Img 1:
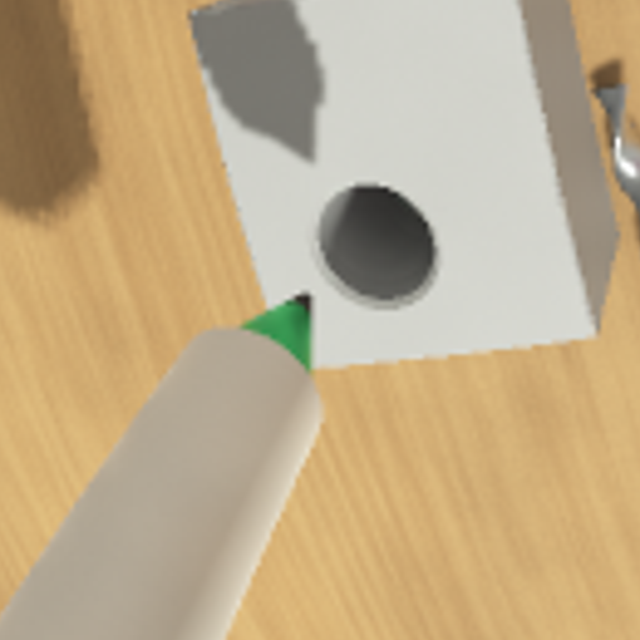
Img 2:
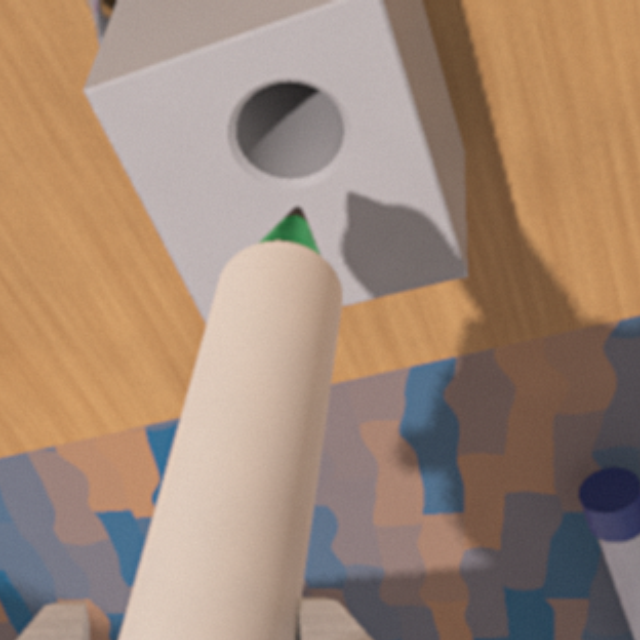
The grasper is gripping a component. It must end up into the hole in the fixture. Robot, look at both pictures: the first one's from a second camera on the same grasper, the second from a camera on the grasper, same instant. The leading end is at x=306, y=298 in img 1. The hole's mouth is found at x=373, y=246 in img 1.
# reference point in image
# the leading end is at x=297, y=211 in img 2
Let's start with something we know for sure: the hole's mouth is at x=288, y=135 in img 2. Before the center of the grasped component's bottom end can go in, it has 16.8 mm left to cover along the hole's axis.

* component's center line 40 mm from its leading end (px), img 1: x=162, y=544
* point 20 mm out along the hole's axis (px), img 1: x=319, y=317
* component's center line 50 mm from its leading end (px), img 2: x=239, y=490
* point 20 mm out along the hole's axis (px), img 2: x=275, y=225
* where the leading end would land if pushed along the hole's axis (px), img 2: x=307, y=136
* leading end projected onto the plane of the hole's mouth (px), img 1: x=353, y=241
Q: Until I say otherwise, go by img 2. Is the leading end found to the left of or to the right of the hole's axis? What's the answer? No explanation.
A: right
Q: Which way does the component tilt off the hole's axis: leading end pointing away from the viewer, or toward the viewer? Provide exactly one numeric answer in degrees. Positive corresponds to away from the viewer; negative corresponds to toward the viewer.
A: 4
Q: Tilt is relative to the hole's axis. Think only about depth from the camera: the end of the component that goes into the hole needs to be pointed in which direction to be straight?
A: Toward the camera
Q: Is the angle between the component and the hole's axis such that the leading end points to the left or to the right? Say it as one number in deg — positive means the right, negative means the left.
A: 2
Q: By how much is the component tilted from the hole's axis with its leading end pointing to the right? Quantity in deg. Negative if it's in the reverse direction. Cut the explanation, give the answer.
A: 2
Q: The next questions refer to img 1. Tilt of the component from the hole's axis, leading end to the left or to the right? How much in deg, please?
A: left, 1°
